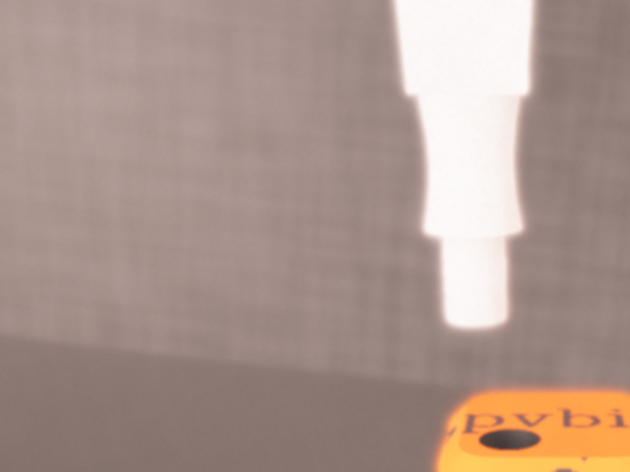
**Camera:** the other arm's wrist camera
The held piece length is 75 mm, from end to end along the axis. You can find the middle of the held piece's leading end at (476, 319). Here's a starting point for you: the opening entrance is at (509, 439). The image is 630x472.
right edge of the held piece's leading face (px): (506, 318)
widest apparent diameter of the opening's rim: 63 px
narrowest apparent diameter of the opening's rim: 22 px
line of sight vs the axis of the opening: 69°
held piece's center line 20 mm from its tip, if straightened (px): (469, 84)
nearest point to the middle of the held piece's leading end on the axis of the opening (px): (507, 322)
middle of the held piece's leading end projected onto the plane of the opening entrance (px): (480, 435)
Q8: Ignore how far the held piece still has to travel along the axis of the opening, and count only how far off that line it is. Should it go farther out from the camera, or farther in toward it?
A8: Farther in toward the camera, 1 mm.
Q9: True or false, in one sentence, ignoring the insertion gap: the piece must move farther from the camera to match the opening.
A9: False, it must not move farther from the camera.
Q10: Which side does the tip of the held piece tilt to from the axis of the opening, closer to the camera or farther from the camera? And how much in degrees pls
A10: 0°
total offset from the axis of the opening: 3 mm
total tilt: 0°
